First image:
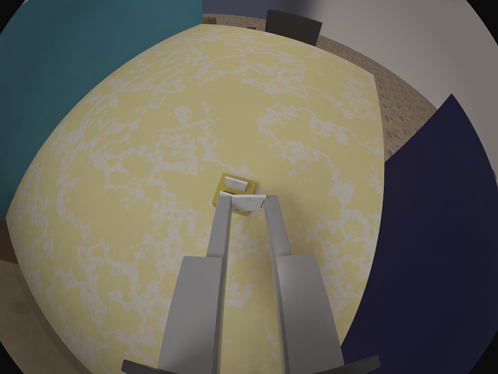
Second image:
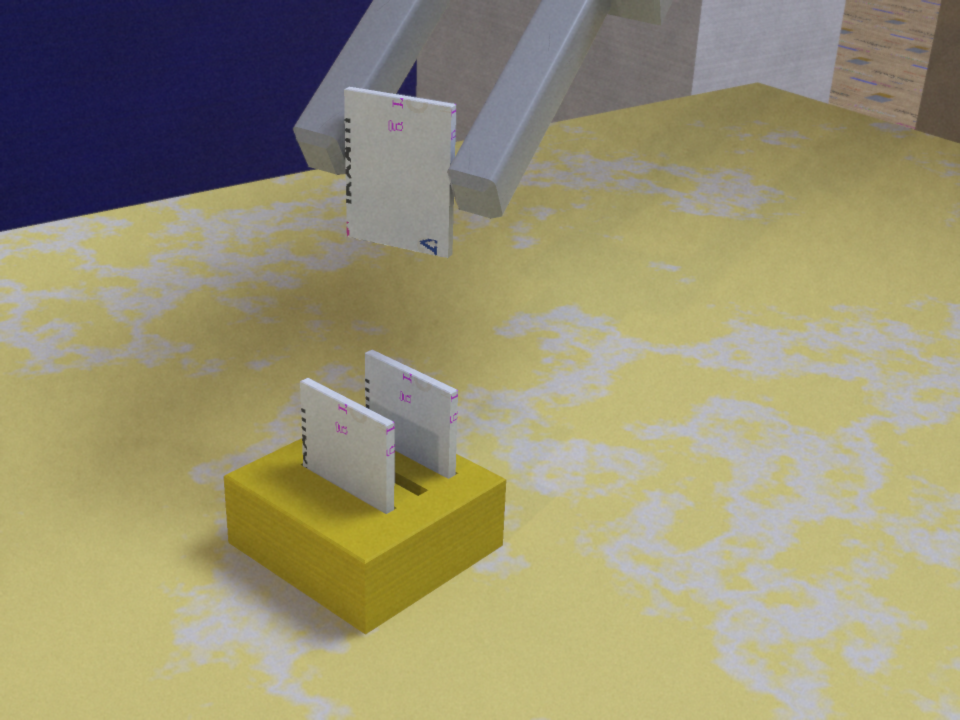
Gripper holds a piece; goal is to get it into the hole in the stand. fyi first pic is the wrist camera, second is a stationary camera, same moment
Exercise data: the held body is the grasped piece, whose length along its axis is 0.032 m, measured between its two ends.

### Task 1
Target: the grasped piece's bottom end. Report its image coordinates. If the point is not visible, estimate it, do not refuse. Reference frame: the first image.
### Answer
(246, 209)

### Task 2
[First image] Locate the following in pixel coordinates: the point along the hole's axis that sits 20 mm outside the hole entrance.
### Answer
(233, 187)

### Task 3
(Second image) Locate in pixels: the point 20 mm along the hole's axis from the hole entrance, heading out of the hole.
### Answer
(378, 381)

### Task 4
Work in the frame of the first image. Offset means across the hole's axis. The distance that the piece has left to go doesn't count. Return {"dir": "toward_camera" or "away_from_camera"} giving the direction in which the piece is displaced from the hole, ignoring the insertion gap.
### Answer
{"dir": "toward_camera"}

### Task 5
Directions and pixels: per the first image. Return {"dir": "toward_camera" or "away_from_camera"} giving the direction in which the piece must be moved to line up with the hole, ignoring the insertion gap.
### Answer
{"dir": "away_from_camera"}

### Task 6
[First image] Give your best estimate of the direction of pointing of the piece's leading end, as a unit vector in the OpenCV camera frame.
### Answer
[-0.06, 0.42, 0.91]

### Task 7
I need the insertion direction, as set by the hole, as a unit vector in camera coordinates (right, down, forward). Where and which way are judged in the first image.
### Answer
[-0.06, 0.41, 0.91]

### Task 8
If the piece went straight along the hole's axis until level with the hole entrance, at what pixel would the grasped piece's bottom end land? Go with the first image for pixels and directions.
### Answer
(244, 219)

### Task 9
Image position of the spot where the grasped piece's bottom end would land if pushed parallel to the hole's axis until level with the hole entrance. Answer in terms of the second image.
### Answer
(398, 394)

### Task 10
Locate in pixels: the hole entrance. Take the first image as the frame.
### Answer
(233, 194)

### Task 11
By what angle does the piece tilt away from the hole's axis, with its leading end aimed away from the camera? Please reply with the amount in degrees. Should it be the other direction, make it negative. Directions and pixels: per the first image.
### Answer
0

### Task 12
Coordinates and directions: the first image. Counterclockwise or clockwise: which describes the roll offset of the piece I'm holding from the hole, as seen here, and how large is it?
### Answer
Counterclockwise, 17°.

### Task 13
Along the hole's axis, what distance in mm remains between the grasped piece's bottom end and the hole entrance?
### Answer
35.7 mm

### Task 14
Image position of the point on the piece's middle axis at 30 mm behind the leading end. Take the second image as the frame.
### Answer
(399, 106)

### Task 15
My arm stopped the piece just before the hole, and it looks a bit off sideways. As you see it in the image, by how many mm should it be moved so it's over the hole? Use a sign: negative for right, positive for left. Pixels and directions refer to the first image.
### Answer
+13.5 mm

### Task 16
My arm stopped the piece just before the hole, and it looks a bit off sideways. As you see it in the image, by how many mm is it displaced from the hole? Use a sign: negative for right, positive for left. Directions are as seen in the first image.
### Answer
-13.5 mm

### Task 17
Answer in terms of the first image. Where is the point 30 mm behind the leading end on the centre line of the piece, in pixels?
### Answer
(249, 196)

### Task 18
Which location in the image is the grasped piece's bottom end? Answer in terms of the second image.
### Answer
(398, 246)

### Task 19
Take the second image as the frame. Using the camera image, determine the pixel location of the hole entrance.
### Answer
(379, 468)

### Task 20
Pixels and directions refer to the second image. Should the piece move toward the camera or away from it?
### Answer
toward

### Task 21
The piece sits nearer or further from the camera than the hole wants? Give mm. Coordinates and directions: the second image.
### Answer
Further, 30.7 mm.
